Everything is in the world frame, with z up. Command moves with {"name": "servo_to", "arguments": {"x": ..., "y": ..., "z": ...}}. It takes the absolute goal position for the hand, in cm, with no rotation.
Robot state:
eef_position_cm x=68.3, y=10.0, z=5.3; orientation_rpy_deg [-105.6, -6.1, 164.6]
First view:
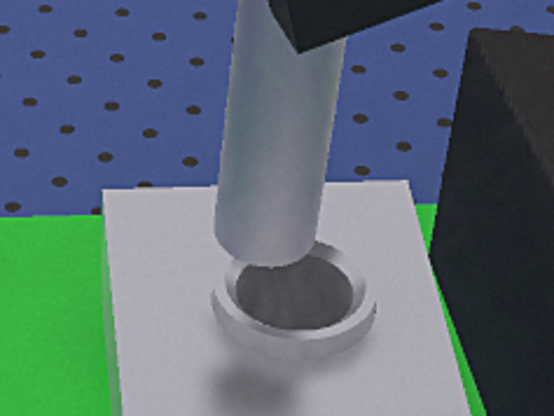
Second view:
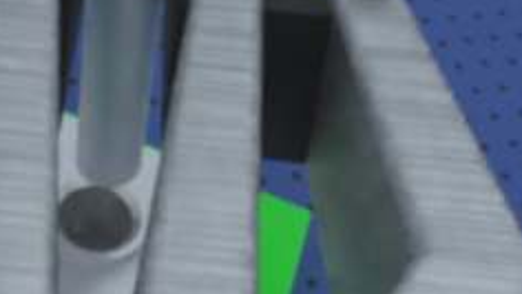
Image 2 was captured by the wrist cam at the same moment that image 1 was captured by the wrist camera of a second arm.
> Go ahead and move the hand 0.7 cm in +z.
{"name": "servo_to", "arguments": {"x": 68.3, "y": 10.0, "z": 6.0}}
